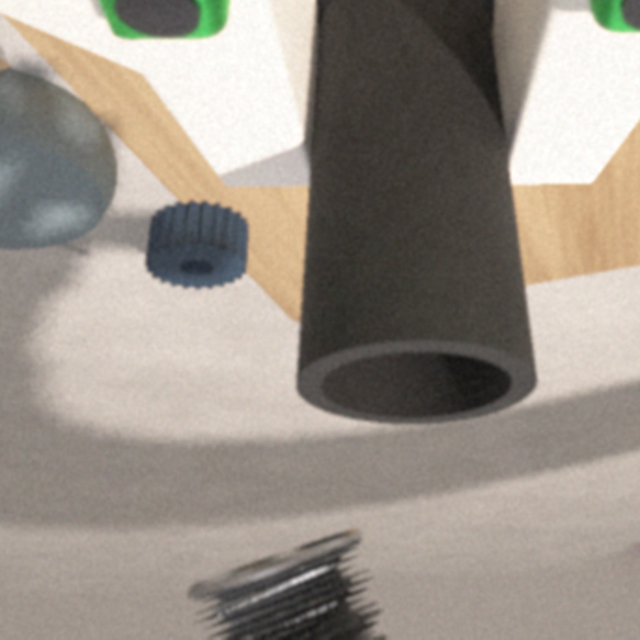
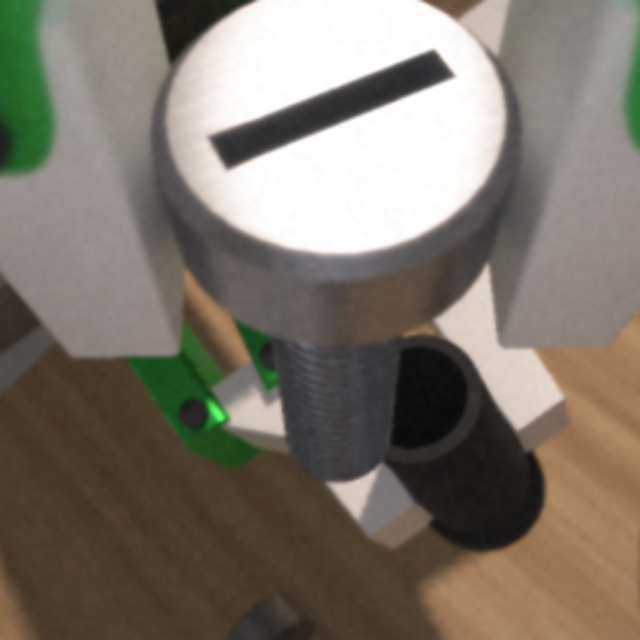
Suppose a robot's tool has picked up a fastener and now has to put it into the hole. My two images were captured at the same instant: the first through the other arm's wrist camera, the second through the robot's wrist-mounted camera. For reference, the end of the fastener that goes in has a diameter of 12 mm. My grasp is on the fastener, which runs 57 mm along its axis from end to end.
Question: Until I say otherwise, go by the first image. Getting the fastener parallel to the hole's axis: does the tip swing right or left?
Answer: Right
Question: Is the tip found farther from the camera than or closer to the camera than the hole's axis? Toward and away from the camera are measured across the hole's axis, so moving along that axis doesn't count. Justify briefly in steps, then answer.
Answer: The first image: tip at (276, 555), hole at (416, 387)
The second image: tip at (337, 434), hole at (414, 396)
Let g be the gap along the axis, d the offset away from the first image's camera, and s the offset to the right in the first image
s ≈ -9.2 mm
In the first image it looks 10.2 mm out along the axis: 0.95 g + 0.32 d + 0.03 s = 10.2
In the second image it looks 1.7 mm out along the axis: 0.44 g - 0.89 d - 0.08 s = 1.7
Solving: g = 9.8 mm, d = 3.7 mm
Answer: Farther
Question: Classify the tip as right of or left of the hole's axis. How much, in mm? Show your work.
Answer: Tip at (276, 555), hole at (416, 387)
Gap along the axis ≈ 9.7 mm
Pushed straight in, it lands at (286, 404)
Its miss has a component of 129.0 px left
Scale that way ≈ 14.06 px/mm
Offset = 129.0 / 14.06 = 9.2 mm
Answer: Left, 9.2 mm
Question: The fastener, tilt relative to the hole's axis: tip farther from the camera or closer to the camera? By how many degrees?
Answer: Closer, 9°
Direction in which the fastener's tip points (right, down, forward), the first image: [-0.30, -0.84, 0.45]
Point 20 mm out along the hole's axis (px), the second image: (363, 328)
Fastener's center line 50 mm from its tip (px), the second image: (335, 170)
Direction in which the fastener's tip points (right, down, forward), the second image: [0.04, 0.49, 0.87]
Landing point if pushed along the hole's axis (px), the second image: (364, 460)
